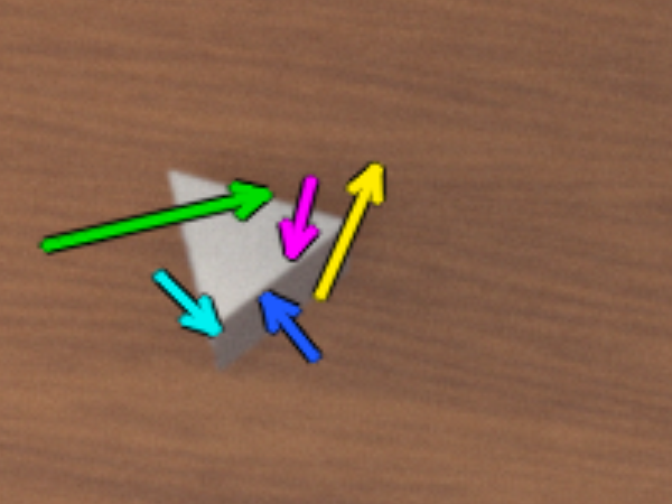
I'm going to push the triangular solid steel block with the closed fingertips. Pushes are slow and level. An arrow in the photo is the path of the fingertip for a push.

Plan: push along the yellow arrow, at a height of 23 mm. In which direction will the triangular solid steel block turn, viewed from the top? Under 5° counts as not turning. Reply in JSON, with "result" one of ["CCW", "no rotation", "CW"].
{"result": "CCW"}
